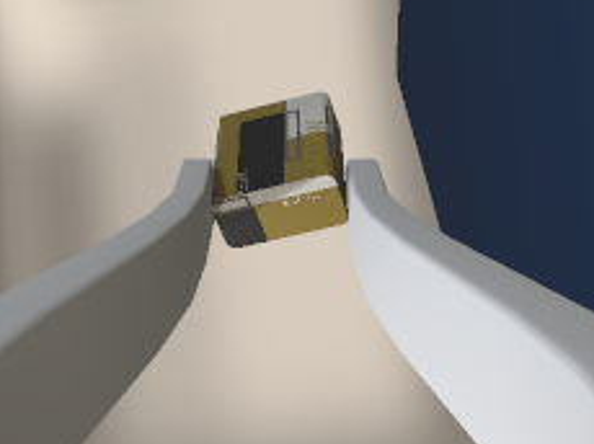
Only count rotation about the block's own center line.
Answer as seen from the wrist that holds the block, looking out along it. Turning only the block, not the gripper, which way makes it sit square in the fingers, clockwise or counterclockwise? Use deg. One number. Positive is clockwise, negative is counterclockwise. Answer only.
+17
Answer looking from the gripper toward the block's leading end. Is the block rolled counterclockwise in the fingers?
Yes
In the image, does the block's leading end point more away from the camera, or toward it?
Away
